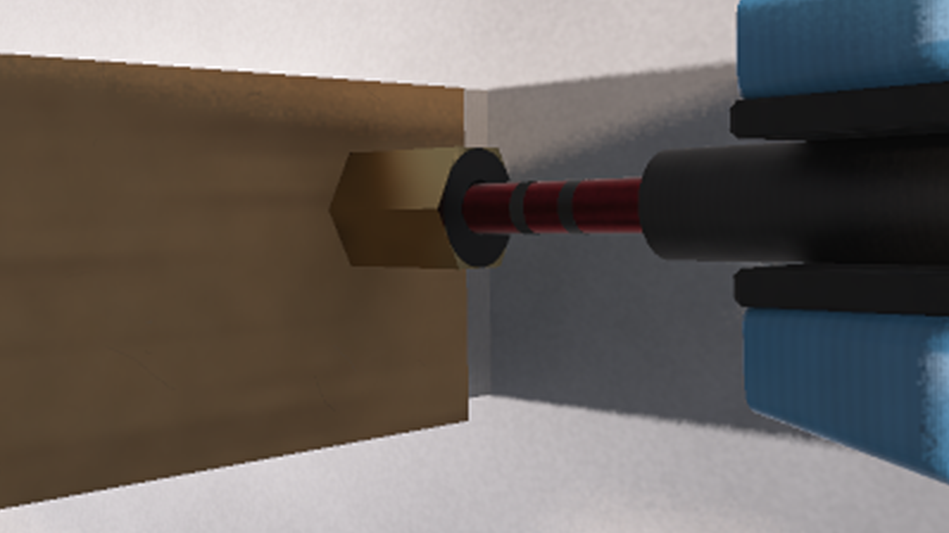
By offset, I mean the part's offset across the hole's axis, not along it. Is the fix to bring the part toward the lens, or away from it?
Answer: Away from the lens, 3 mm.

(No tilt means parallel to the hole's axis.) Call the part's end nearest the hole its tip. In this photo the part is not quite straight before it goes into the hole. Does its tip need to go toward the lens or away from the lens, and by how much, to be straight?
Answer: Toward the lens, 4°

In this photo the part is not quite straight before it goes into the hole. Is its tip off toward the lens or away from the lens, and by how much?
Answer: Away from the lens, 4°

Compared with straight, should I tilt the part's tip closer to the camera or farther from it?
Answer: Closer to the camera.
